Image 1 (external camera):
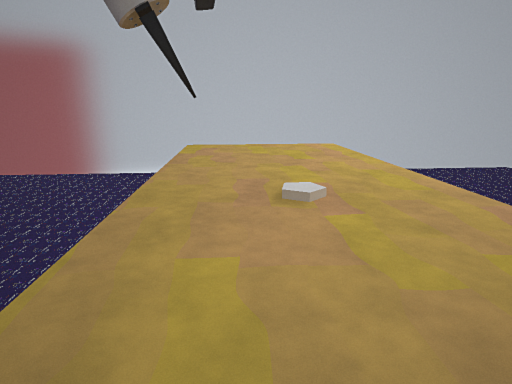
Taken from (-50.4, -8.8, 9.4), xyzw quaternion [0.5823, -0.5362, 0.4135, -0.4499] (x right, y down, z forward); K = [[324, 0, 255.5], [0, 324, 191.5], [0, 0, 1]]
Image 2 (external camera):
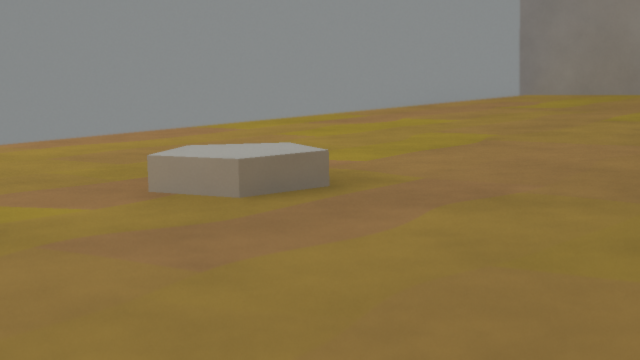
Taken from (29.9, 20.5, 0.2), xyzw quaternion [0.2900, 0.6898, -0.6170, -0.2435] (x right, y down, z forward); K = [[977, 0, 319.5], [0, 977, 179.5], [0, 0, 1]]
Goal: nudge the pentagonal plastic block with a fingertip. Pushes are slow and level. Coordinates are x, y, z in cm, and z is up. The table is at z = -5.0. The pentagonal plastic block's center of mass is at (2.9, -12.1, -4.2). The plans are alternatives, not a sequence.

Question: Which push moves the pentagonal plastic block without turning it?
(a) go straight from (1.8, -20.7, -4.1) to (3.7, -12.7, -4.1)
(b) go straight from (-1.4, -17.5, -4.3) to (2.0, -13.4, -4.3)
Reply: (b)

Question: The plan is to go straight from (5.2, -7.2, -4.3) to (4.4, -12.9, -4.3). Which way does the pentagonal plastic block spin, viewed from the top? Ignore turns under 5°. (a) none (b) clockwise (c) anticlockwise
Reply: b

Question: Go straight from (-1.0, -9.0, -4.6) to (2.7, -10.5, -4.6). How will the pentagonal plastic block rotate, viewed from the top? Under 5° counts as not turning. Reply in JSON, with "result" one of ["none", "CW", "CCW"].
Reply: {"result": "CW"}

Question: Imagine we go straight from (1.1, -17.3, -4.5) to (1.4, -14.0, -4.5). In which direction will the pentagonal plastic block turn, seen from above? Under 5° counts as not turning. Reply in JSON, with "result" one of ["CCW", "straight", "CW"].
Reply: {"result": "CW"}

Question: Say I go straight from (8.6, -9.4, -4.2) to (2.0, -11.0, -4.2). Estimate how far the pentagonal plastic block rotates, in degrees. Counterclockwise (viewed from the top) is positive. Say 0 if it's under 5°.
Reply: 38

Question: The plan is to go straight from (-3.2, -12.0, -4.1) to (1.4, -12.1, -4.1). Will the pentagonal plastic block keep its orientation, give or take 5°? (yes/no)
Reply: yes

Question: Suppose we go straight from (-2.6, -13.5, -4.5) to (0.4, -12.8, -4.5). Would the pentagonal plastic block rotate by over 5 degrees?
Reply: No
